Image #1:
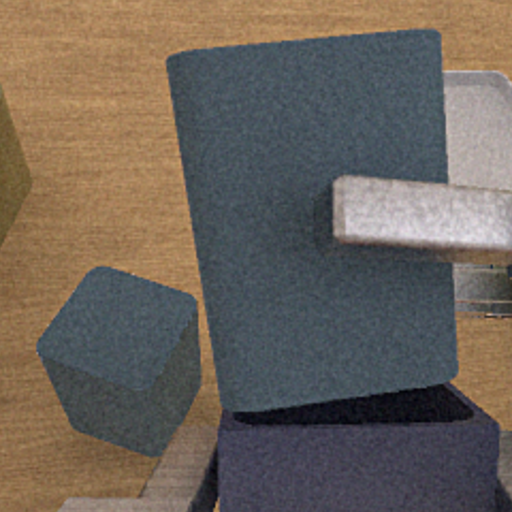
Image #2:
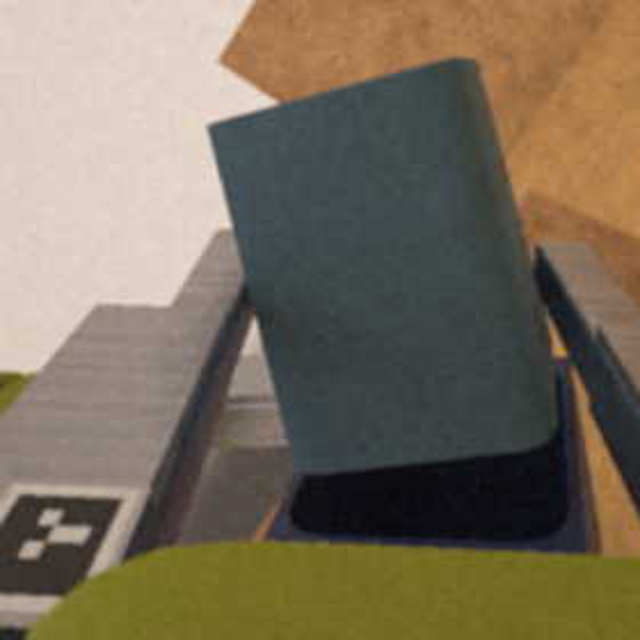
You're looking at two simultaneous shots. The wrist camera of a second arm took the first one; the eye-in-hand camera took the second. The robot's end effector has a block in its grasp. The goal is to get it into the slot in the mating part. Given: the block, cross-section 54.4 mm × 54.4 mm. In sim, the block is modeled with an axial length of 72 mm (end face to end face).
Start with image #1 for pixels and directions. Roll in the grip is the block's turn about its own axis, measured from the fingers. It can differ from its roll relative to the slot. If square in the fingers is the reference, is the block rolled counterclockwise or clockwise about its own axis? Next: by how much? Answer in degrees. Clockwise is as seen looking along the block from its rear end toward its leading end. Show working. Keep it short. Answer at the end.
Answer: Across its leading end, its midline runs from [225, 375] to [428, 346]
Square in the fingers, that would run from [227, 384] to [418, 339]
So it's rolled about 14° clockwise
Final answer: clockwise, 14°

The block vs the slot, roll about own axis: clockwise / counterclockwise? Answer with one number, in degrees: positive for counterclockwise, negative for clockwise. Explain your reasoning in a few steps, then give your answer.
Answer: Across its leading end, its midline runs from [225, 375] to [428, 346]
Matched to the slot, that would run from [225, 374] to [429, 347]
So it's rolled about 2° counterclockwise
Final answer: 2

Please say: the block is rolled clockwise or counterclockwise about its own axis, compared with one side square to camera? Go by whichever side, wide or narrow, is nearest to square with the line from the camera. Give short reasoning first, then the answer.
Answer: Across its leading end, its midline runs from [225, 375] to [428, 346]
Square to the camera, that would run from [225, 371] to [431, 349]
So it's rolled about 6° counterclockwise
Final answer: counterclockwise

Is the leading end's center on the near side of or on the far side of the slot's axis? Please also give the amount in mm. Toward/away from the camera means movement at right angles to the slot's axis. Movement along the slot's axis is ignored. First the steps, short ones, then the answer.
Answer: Image #1: leading end at [328, 360], slot at [343, 389]
Image #2: leading end at [434, 394], slot at [436, 437]
Let g be the gap along the axis, d the offset away from image #1's camera, and s the offset to the right in image #1
s ≈ -4.0 mm
In image #1 it looks 7.4 mm out along the axis: 0.96 g + 0.26 d = 7.4
In image #2 it looks 1.4 mm across the axis (right is positive): 0.92 d - 0.39 s = 1.4
Solving: g = 7.8 mm, d = -0.2 mm
Final answer: near side, 0.2 mm

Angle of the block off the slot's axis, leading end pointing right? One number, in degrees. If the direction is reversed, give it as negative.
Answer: 6

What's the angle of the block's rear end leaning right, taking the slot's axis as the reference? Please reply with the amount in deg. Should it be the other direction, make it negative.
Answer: -6

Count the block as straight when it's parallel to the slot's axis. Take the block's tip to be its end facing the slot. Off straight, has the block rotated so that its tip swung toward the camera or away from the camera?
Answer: Away from the camera

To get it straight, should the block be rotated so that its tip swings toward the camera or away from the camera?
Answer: Toward the camera

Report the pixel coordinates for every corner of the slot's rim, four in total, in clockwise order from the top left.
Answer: [240, 366], [421, 364], [485, 421], [230, 426]

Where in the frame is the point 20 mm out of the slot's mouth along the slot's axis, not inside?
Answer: [344, 313]

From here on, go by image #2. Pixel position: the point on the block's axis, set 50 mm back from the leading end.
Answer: [378, 180]

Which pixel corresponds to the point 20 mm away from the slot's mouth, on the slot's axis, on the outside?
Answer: [420, 354]

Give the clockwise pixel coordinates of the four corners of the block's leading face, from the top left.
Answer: [356, 360], [550, 329], [556, 447], [285, 478]

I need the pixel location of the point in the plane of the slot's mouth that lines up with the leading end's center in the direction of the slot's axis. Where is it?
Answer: [440, 425]

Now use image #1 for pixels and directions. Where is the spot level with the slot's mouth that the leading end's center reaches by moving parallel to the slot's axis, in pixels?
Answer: [328, 389]
